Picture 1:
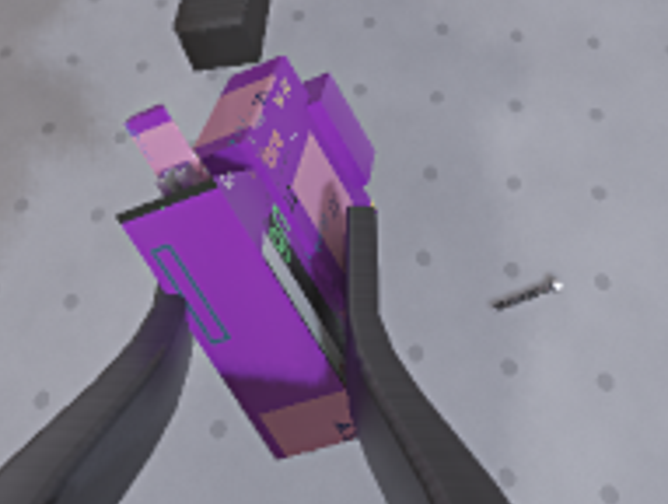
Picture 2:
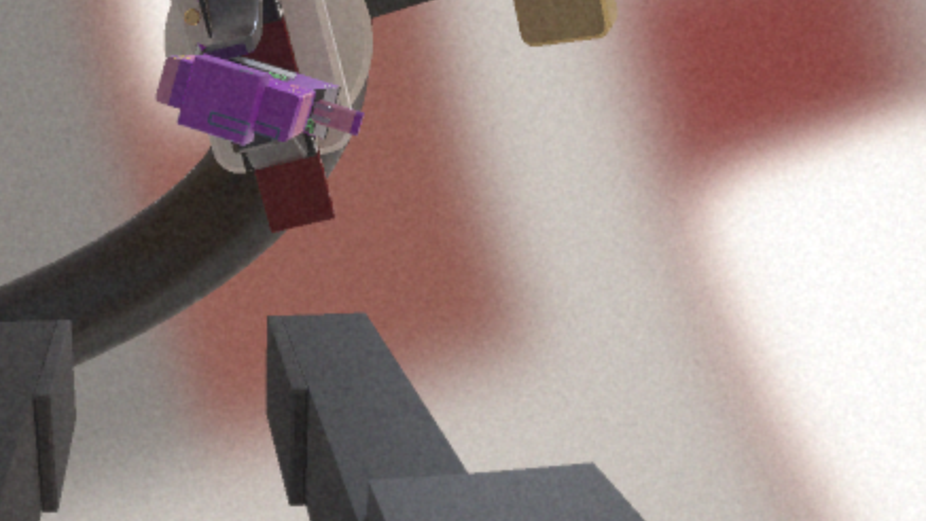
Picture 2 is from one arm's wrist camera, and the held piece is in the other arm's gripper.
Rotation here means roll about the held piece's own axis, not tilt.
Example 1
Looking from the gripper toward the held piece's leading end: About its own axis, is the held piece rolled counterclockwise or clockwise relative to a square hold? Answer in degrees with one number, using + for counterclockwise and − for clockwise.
+30
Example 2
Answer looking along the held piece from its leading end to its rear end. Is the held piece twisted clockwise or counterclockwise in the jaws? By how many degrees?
30° clockwise
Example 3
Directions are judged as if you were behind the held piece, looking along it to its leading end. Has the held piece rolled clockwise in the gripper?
no
